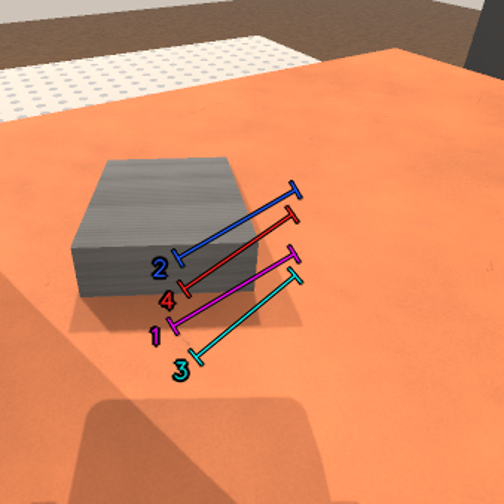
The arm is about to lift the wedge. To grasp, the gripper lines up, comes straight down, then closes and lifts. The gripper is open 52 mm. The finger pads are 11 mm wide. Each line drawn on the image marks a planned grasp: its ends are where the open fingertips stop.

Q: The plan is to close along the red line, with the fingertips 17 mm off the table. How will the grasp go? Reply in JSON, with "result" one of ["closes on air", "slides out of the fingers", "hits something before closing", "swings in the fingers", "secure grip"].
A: {"result": "slides out of the fingers"}
